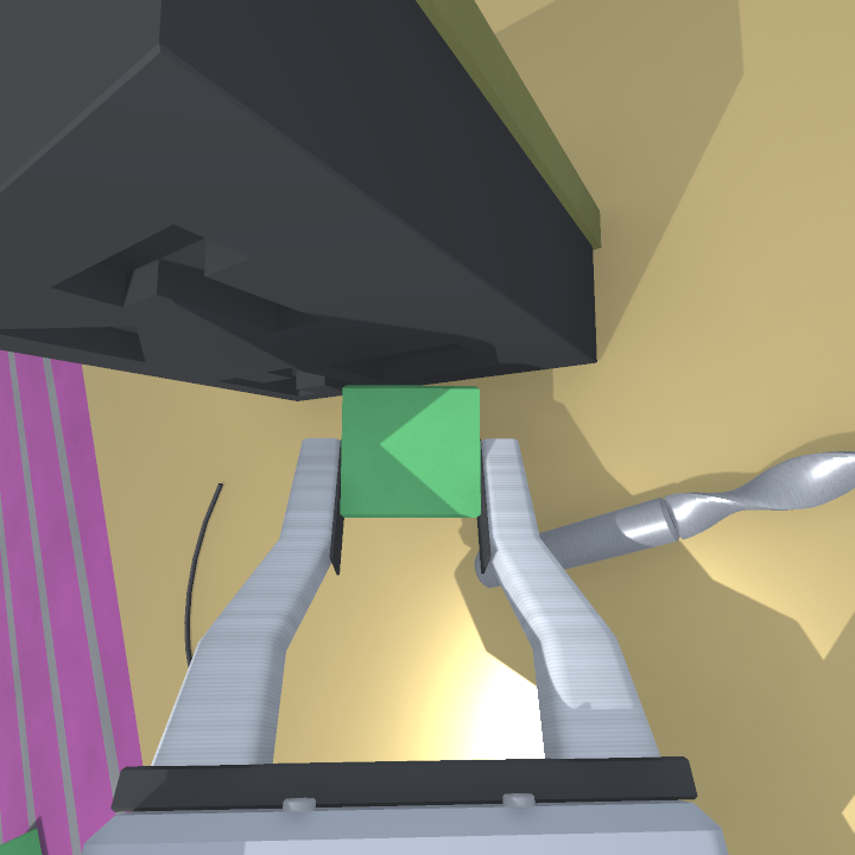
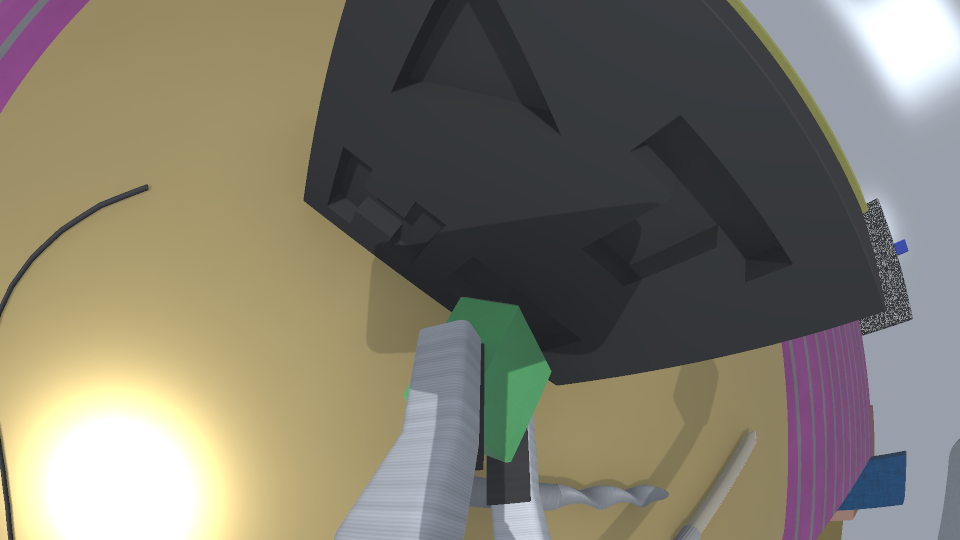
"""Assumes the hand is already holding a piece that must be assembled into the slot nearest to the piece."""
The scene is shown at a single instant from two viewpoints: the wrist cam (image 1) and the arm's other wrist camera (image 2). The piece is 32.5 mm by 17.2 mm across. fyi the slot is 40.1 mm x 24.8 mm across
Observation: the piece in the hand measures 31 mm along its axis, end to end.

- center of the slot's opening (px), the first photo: (414, 365)
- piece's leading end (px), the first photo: (411, 391)
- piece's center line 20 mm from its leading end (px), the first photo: (411, 470)
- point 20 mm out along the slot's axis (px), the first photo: (414, 440)
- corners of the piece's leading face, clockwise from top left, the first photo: (346, 385), (475, 385), (468, 396), (354, 396)
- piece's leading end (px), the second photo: (510, 334)
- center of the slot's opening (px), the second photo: (508, 311)
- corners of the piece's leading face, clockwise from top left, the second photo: (466, 297), (518, 305), (549, 367), (505, 357)
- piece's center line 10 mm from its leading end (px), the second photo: (495, 365)
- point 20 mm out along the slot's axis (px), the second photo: (478, 369)
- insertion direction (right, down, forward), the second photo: [0.43, -0.74, 0.51]
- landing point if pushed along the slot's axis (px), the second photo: (521, 312)
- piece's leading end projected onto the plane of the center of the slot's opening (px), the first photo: (411, 360)

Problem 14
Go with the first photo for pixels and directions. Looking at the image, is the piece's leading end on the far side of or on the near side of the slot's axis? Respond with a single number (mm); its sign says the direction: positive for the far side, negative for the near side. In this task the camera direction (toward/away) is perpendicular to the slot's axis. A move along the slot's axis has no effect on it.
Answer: -5

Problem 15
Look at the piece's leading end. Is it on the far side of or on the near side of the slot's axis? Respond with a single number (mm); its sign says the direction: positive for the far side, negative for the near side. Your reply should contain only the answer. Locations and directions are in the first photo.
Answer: -5

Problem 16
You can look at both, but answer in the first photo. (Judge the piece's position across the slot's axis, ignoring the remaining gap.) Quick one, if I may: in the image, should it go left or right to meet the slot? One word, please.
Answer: right

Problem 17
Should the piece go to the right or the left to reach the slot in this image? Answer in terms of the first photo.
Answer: The right

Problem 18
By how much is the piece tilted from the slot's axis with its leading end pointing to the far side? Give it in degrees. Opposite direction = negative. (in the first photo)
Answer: 0

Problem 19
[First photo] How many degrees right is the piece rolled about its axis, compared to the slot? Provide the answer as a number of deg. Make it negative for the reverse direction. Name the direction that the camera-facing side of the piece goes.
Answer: 35
